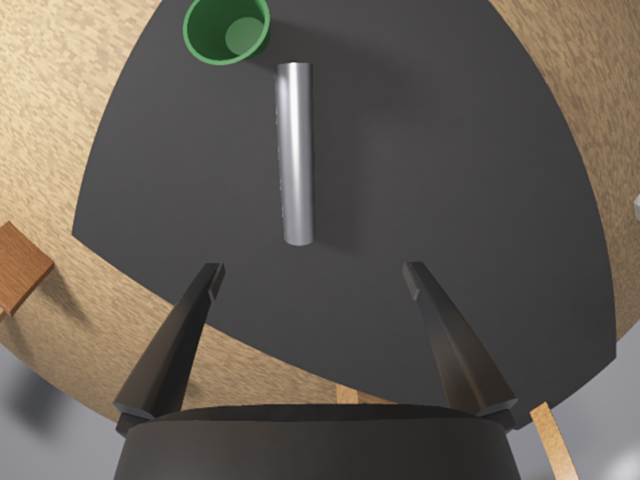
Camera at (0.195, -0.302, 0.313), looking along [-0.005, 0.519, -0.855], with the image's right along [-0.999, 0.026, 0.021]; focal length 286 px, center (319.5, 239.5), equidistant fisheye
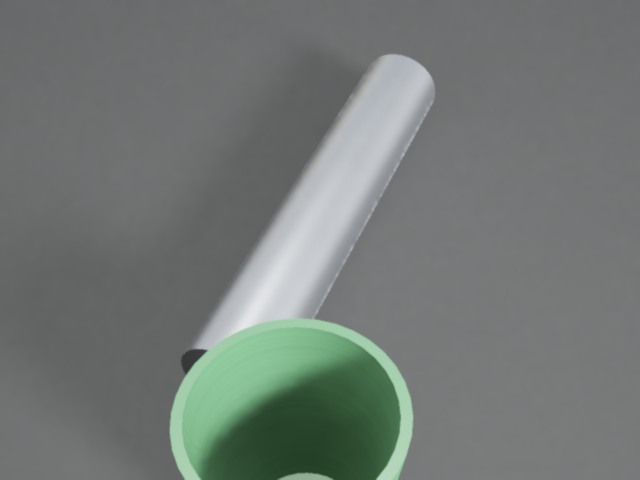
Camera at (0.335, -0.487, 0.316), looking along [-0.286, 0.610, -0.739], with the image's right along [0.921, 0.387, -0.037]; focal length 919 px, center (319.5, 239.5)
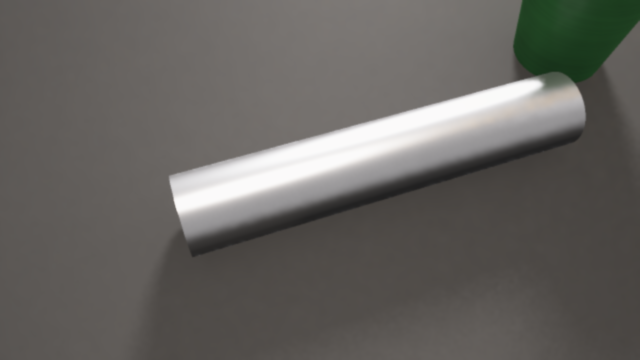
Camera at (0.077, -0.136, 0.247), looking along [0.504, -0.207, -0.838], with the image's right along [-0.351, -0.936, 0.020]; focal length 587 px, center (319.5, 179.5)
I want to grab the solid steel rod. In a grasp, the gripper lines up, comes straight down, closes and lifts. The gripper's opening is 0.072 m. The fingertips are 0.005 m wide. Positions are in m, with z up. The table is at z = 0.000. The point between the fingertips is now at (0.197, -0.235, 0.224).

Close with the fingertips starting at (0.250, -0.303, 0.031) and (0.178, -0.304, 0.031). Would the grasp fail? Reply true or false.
true
